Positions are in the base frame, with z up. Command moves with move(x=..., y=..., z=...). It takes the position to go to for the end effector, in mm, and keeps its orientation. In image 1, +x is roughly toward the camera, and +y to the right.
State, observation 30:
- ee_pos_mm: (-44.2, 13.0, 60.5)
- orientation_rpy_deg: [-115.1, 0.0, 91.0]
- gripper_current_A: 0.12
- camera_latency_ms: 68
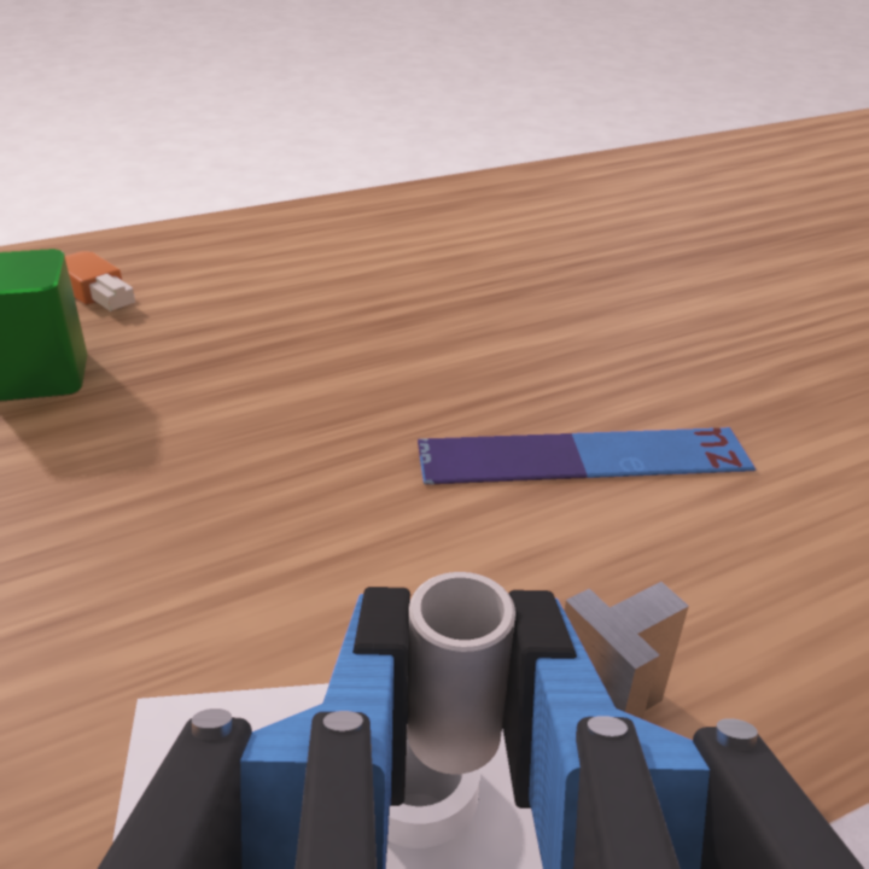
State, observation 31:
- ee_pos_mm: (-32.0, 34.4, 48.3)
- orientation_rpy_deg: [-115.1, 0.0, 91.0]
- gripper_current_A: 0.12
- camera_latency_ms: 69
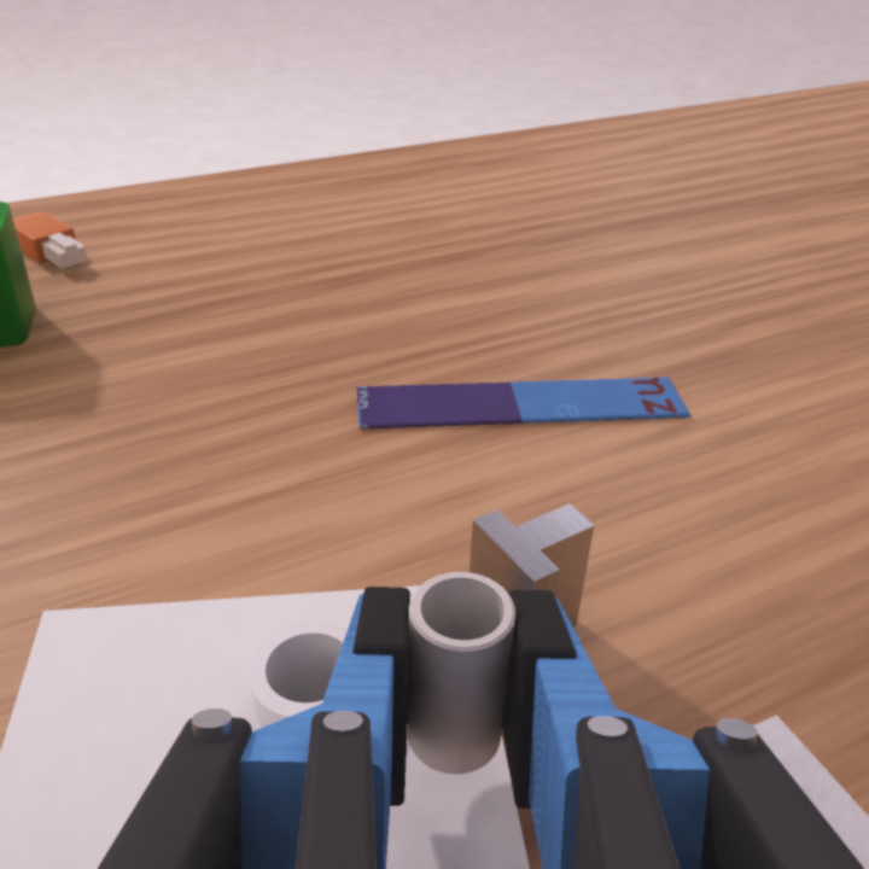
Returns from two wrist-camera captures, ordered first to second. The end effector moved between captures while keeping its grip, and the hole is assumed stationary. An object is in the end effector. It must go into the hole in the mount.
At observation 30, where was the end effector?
(-44.2, 13.0, 60.5)
